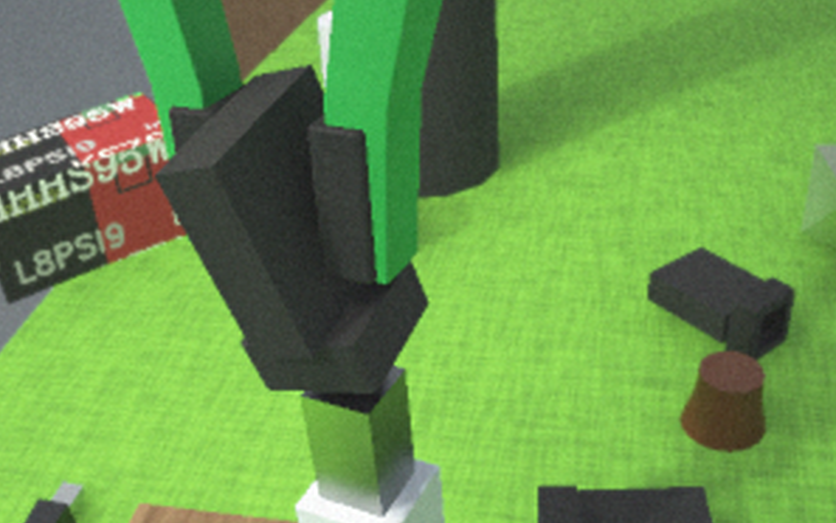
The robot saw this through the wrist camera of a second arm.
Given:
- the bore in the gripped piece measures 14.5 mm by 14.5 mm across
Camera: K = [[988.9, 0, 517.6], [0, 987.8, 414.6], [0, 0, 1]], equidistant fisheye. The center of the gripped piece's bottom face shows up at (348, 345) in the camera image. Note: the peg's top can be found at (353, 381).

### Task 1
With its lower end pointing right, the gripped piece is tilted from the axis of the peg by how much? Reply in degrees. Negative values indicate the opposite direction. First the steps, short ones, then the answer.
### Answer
Lower end at (348, 345)
30 mm back along its center line: (274, 197)
If it were straight, that would be at (327, 184)
The difference has a component of 54.5 px left
At about 6.66 px/mm, that's 54.5 / 6.66 = 8.2 mm
Its back end leans asin(8.2 / 30) = 16° that way, so its lower end points right
Answer: 16
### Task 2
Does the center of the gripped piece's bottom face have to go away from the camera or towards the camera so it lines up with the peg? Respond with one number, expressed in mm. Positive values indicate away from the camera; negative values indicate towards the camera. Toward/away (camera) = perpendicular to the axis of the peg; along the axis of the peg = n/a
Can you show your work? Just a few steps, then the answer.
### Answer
Lower end at (348, 345), peg at (353, 381)
Gap along the axis ≈ 7.8 mm
Pushed straight on, it lands at (353, 381)
Its miss has a component of 0.0 px away from the camera
Scale that way ≈ 3.61 px/mm
Offset = 0.0 / 3.61 = 0.0 mm
Answer: 0.0
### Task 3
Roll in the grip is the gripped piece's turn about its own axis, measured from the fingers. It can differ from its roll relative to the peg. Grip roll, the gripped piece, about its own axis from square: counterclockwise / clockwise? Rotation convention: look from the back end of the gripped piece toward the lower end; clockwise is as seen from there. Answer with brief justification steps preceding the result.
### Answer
Across its lower end, its midline runs from (294, 345) to (406, 345)
Square in the fingers, that would run from (296, 342) to (404, 348)
So it's rolled about 4° counterclockwise
Answer: counterclockwise
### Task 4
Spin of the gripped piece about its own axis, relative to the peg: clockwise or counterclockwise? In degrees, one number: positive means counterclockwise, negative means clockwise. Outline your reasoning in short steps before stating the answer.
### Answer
Across its lower end, its midline runs from (294, 345) to (406, 345)
Matched to the peg, that would run from (295, 343) to (405, 347)
So it's rolled about 3° counterclockwise
Answer: 3
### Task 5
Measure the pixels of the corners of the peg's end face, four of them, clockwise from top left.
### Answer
(339, 351), (405, 368), (368, 415), (299, 395)
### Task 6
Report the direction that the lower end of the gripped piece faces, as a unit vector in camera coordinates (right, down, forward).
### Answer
[0.27, 0.70, 0.66]
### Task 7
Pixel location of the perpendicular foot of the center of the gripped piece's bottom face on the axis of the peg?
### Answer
(348, 345)
